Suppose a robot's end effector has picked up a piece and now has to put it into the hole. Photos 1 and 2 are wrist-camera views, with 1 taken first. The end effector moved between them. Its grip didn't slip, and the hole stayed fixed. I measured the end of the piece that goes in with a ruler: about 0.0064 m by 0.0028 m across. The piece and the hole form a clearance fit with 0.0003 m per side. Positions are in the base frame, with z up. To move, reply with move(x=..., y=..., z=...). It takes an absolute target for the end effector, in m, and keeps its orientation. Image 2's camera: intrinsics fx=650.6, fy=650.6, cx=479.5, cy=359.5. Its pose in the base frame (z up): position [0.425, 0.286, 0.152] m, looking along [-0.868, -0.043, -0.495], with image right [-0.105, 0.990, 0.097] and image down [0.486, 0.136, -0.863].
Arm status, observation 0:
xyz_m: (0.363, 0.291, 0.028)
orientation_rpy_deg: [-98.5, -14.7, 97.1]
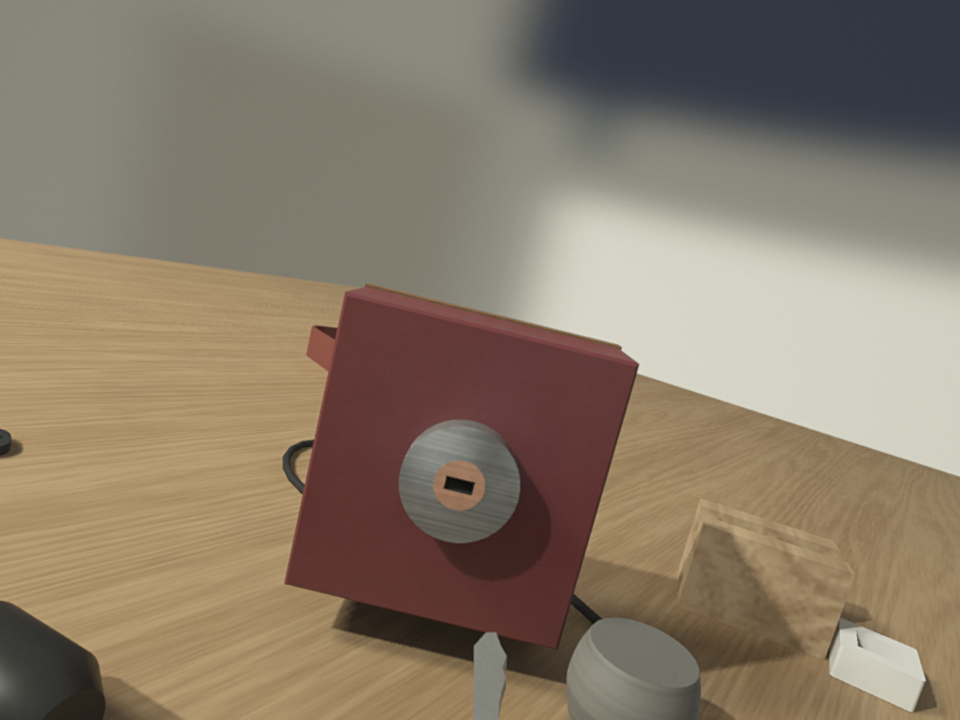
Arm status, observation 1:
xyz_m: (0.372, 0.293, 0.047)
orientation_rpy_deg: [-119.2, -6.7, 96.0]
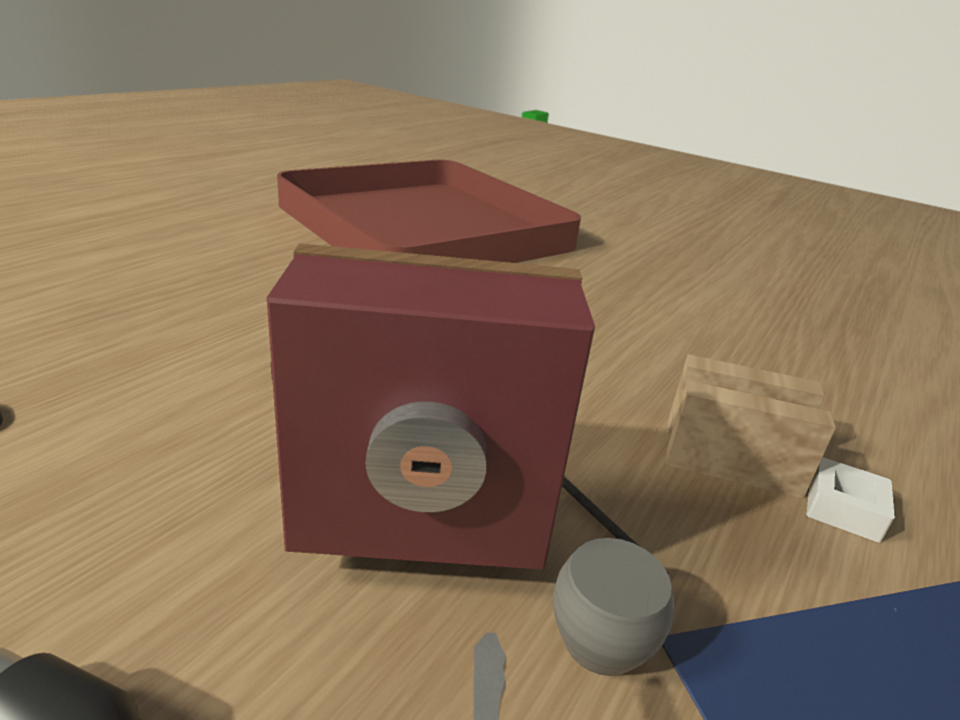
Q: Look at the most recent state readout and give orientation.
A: [-119.2, -6.7, 96.0]

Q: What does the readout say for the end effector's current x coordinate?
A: 0.372

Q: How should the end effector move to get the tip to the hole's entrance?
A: move(x=0.333, y=0.273, z=0.054)

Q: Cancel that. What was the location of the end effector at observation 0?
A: (0.363, 0.291, 0.028)
